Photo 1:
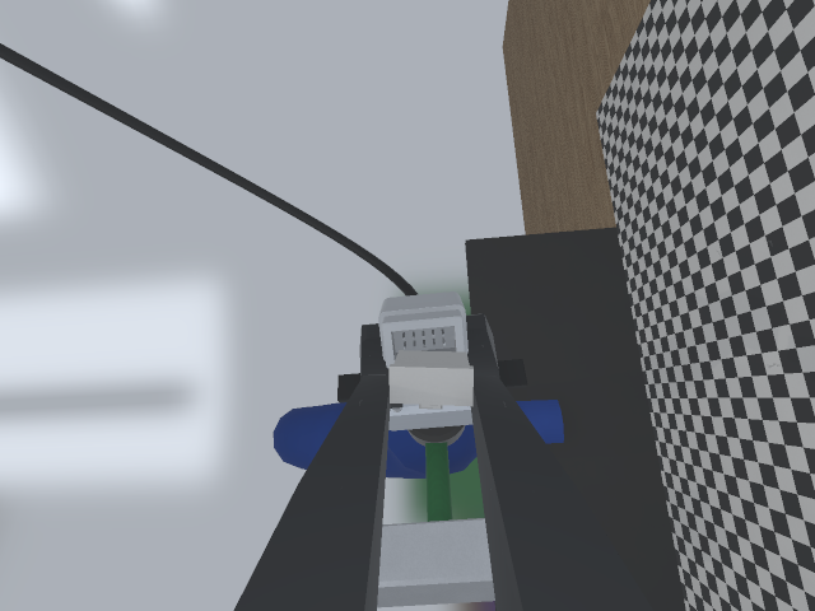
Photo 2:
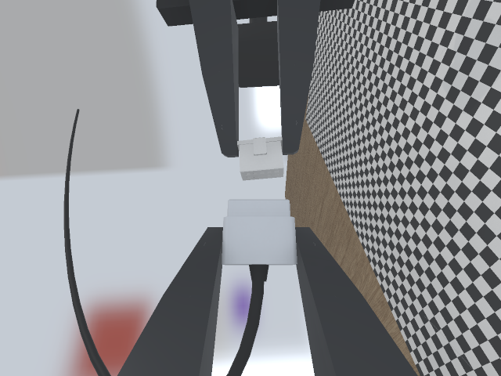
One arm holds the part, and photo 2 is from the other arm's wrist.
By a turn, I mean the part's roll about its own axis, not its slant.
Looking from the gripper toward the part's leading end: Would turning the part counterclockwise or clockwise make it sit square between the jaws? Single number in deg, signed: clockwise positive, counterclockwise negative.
0
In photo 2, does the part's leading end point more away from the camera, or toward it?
Toward
